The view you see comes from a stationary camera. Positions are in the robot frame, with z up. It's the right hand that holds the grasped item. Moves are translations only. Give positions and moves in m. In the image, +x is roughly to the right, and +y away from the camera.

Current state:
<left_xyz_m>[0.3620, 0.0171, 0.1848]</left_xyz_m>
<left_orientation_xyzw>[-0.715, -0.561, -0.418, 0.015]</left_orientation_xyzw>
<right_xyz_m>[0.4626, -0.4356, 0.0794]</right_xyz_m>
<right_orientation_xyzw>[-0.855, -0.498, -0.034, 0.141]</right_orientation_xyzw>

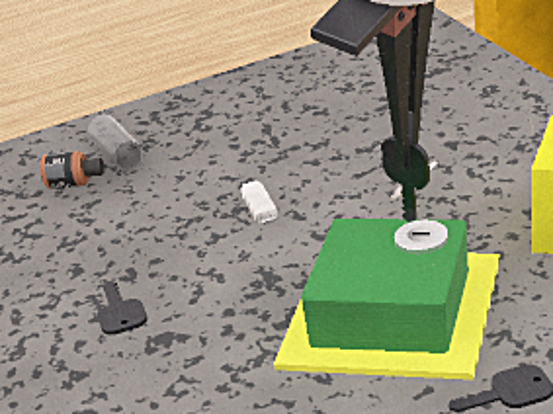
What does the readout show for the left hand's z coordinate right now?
0.1848

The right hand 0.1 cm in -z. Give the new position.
[0.4626, -0.4356, 0.0784]
